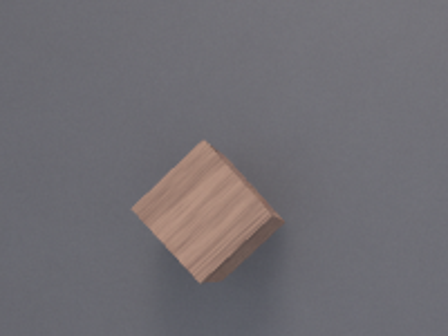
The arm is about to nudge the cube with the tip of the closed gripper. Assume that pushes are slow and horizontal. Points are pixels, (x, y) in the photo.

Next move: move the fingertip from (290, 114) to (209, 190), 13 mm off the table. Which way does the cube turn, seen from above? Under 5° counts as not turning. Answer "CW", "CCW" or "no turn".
CCW
